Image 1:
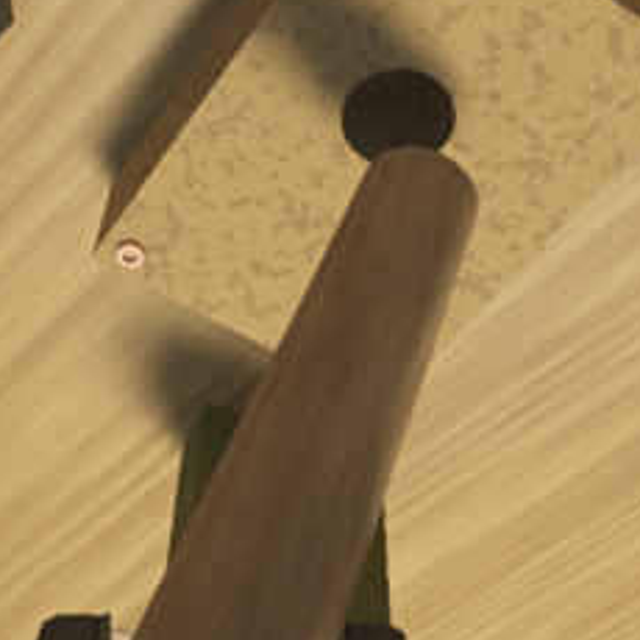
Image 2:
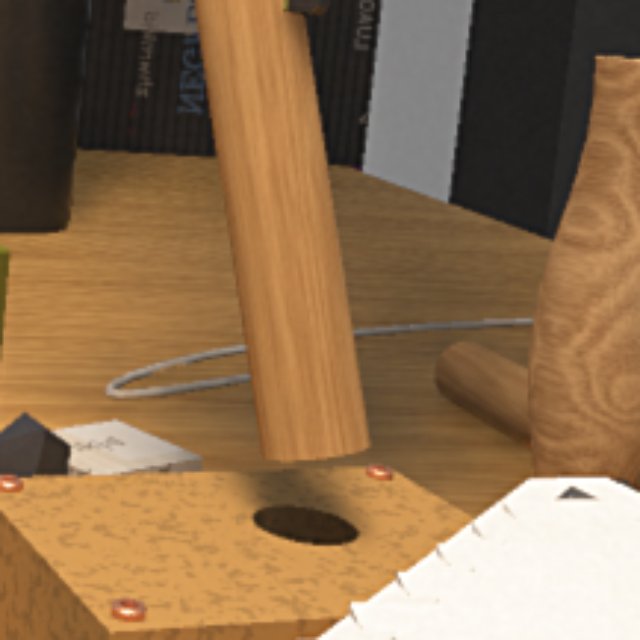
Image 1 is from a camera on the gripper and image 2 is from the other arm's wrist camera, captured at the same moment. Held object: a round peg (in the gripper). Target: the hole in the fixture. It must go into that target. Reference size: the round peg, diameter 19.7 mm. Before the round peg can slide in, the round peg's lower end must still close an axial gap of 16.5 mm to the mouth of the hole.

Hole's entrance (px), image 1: [397, 119]
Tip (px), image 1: [419, 198]
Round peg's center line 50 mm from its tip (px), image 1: [334, 404]
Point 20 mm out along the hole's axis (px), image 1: [404, 183]
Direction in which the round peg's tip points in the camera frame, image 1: [0.32, -0.49, 0.81]
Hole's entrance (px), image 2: [305, 525]
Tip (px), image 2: [315, 450]
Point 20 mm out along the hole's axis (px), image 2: [316, 422]
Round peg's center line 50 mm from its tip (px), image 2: [275, 182]
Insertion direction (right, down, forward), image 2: [-0.08, 0.99, 0.11]
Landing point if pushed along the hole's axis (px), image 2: [306, 536]
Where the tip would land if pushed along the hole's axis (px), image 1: [412, 145]
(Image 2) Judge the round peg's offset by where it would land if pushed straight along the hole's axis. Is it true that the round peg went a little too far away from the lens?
No
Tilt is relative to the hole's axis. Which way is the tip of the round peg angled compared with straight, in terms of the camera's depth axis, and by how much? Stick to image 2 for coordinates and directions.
Toward the camera, 8°
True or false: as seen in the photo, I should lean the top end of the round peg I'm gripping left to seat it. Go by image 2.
False
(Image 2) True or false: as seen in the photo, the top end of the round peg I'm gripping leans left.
True
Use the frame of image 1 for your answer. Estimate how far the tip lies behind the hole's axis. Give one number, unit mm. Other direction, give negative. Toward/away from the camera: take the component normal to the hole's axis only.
5.7
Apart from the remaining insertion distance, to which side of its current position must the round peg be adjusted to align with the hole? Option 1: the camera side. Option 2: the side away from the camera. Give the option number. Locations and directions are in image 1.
1
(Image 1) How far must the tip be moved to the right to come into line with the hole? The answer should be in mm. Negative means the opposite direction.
-2.0
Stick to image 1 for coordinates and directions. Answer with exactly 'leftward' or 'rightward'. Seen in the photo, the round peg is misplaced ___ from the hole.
rightward
